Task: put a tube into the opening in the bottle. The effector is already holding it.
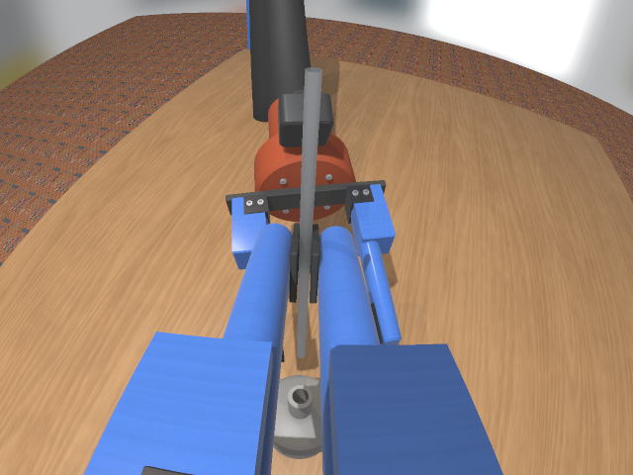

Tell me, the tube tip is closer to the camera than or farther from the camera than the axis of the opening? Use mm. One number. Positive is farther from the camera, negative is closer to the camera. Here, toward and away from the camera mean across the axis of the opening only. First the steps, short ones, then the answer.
Lower end at (301, 354), opening at (300, 396)
Gap along the axis ≈ 15.2 mm
Pushed straight in, it lands at (300, 364)
Its miss has a component of 31.9 px farther from the camera
Scale that way ≈ 1.57 px/mm
Offset = 31.9 / 1.57 = 20.3 mm
So: 20.3
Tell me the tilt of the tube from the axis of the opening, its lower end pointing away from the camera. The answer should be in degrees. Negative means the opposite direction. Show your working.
Lower end at (301, 354)
50 mm back along its center line: (302, 305)
If it were straight, that would be at (302, 312)
The difference has a component of 7.0 px farther from the camera
At about 1.93 px/mm, that's 7.0 / 1.93 = 3.6 mm
Its tail end leans asin(3.6 / 50) = 4° that way, so its lower end points closer to the camera
So: -4
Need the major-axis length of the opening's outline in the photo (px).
16
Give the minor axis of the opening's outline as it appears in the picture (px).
15
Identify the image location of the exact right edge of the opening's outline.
(308, 396)
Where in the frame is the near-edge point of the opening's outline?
(300, 403)
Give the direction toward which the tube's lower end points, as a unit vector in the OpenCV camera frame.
[-0.05, 0.71, 0.70]
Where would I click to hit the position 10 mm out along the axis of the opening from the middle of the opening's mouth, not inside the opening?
(300, 391)
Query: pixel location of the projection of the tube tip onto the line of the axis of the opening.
(300, 388)
